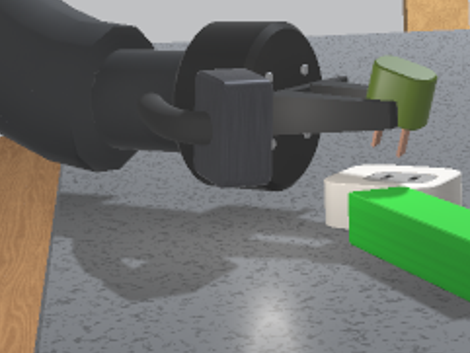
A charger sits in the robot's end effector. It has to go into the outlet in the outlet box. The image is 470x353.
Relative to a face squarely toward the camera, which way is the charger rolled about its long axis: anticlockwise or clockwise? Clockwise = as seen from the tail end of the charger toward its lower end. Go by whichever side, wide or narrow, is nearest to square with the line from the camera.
clockwise
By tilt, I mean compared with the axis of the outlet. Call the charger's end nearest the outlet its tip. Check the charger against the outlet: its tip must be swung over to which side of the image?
Right
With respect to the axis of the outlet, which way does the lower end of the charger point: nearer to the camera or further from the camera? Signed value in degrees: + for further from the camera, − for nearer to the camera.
15
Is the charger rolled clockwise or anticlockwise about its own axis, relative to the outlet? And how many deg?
Hard to tell from this view: somewhere between 14 degrees clockwise and 15 degrees anticlockwise. A closer look or another angle would help.
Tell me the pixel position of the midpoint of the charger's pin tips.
(387, 150)
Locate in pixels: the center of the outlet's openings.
(400, 177)
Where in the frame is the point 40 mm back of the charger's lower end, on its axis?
(405, 68)
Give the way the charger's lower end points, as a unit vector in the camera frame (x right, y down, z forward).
[-0.17, 0.95, 0.25]
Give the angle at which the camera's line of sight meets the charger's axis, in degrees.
67 degrees
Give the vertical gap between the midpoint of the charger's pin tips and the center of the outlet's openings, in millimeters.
12.3 mm
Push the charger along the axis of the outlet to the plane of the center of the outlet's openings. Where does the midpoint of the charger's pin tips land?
(389, 177)
